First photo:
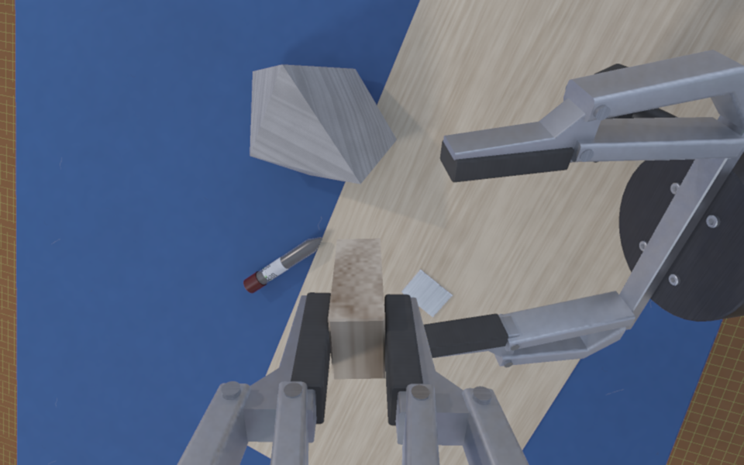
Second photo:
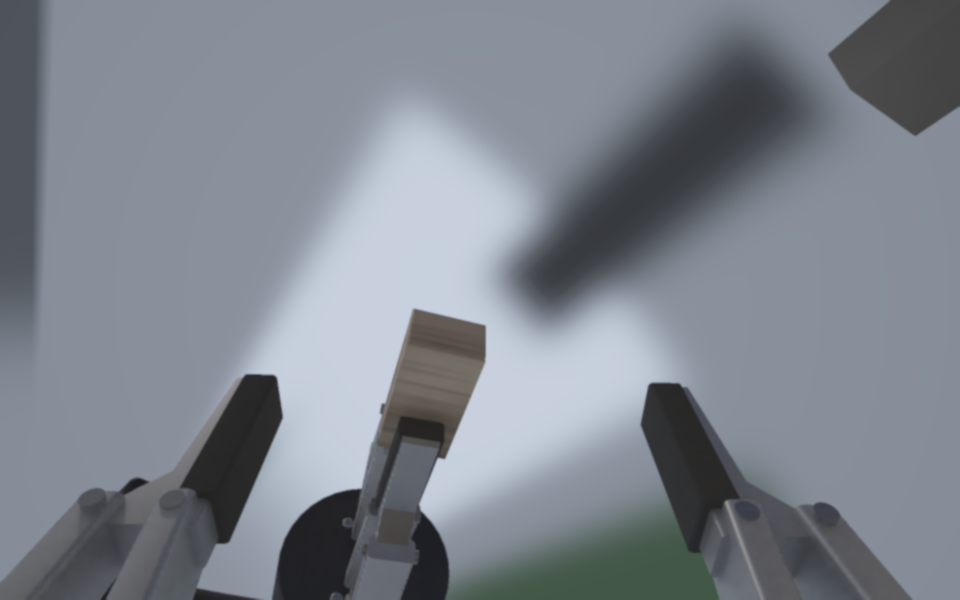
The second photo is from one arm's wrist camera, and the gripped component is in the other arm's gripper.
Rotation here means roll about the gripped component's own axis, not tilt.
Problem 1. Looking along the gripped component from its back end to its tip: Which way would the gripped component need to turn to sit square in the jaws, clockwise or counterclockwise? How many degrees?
3° clockwise

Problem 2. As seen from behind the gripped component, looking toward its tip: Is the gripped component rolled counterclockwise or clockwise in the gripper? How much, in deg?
3° counterclockwise
